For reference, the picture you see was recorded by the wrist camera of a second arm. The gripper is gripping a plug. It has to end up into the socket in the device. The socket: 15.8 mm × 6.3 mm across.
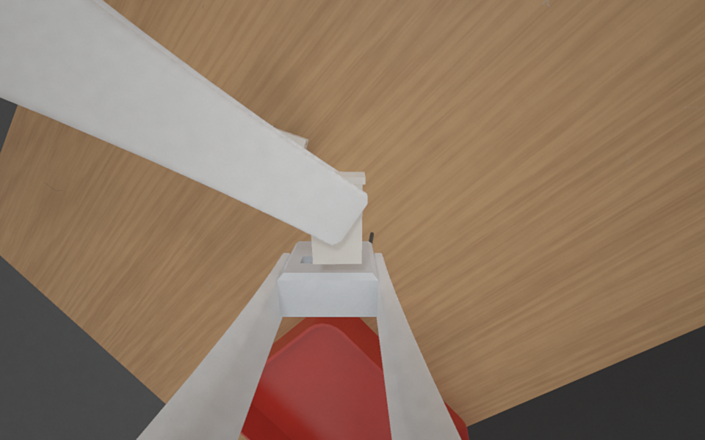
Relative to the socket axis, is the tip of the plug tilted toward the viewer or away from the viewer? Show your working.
If it were straight, the plug would be seen about 65° from end-on
It's seen about 59° from end-on
Its back end leans 65 - 59 = 6° toward the viewer, so its tip points away from the viewer
=> Away
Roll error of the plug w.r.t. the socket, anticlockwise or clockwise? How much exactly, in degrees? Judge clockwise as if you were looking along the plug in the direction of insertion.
Anticlockwise, 1°
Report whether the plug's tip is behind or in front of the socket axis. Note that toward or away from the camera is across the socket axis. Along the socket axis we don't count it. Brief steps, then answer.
Tip at x=337, y=260, socket at x=322, y=259
Gap along the axis ≈ 6.6 mm
Pushed straight in, it lands at x=338, y=278
Its miss has a component of 19.5 px toward the viewer
Scale that way ≈ 1.28 px/mm
Offset = 19.5 / 1.28 = 15.2 mm
=> In front
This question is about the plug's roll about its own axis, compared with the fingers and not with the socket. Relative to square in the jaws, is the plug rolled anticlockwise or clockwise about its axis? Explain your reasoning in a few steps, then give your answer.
Across its tip, its midline runs from x=314, y=260 to x=361, y=259
Square in the fingers, that would run from x=314, y=263 to x=360, y=256
So it's rolled about 16° clockwise
=> Clockwise
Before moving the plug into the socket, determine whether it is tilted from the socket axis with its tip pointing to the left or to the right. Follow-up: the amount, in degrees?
Right, 1°
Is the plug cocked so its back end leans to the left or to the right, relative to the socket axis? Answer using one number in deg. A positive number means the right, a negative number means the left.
-1
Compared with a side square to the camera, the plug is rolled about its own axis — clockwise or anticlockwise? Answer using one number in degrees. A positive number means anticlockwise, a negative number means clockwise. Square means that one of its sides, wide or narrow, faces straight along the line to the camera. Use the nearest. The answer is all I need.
-3
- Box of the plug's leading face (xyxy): [313, 255, 361, 264]
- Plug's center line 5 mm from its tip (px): x=337, y=246
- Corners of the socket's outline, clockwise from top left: x=302, y=256, x=343, y=256, x=343, y=263, x=300, y=263
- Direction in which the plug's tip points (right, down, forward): [0.00, 0.92, 0.39]
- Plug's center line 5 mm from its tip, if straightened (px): x=337, y=245
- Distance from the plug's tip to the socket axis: 16.0 mm
